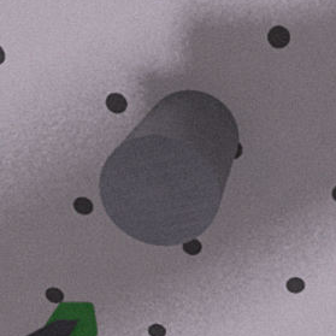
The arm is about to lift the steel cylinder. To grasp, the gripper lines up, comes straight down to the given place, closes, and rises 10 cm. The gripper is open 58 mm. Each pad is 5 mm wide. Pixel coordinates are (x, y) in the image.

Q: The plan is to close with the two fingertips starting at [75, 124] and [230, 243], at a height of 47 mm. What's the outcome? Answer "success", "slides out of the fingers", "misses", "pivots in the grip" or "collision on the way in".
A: success
